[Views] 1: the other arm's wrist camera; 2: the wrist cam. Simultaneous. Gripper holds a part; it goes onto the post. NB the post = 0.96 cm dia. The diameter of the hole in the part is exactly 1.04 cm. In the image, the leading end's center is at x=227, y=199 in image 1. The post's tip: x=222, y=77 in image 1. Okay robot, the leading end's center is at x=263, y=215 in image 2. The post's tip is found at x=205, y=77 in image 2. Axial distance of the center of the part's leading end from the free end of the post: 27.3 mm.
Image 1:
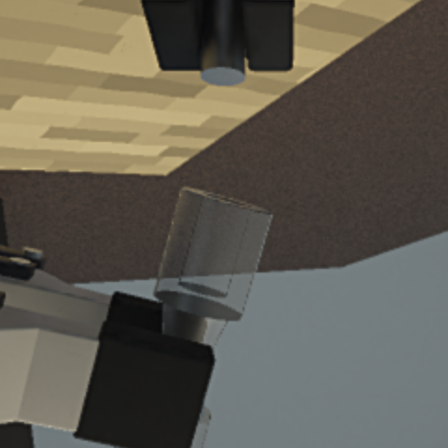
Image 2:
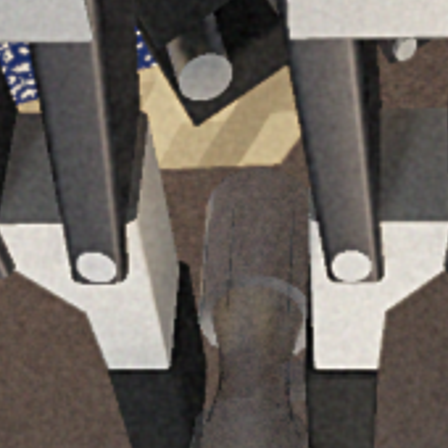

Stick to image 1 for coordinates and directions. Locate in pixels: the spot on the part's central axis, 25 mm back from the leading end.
x=195, y=314
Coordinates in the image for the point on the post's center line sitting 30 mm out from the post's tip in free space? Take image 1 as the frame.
x=218, y=214
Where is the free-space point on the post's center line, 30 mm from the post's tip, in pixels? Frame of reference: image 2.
x=254, y=227
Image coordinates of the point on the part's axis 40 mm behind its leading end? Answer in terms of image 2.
x=252, y=407
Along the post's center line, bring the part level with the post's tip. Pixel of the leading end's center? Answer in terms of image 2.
x=219, y=81
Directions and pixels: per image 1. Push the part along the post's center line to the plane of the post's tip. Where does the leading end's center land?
x=231, y=73
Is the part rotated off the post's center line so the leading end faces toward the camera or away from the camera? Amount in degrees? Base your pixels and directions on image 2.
Away, 15°
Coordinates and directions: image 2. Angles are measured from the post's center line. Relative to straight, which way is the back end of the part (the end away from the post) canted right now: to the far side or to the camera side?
Camera side
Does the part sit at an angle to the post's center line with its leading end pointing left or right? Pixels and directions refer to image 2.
Right
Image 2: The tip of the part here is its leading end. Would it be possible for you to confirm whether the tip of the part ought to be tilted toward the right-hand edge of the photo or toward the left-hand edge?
It ought to be tilted toward the left-hand edge.
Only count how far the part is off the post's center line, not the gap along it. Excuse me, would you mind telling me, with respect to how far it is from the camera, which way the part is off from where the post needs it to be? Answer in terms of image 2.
Too far from the camera
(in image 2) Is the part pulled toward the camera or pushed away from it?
pushed
